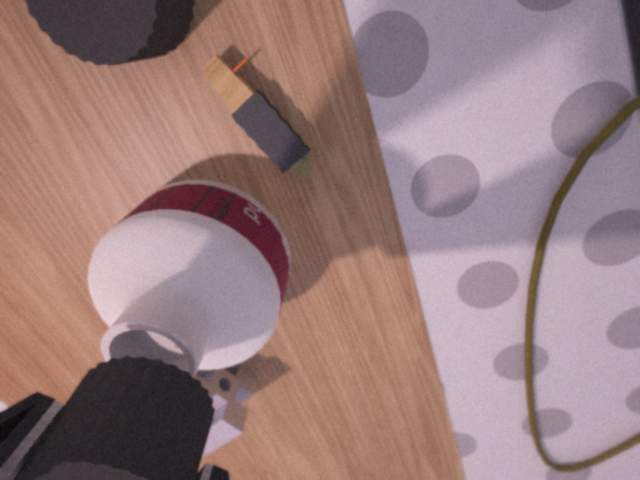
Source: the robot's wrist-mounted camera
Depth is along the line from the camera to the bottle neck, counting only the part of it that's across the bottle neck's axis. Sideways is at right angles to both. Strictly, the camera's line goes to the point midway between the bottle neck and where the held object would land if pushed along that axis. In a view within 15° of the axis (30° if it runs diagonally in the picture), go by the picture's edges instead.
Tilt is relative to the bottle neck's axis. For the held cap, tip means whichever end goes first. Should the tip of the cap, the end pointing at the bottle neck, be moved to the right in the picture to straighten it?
Yes
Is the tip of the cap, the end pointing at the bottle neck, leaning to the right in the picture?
No
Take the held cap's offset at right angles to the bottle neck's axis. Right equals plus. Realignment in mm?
-5.6 mm
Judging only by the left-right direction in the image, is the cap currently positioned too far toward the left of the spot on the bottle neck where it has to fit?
No
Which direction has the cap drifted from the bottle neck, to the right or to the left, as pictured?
It has drifted to the right.
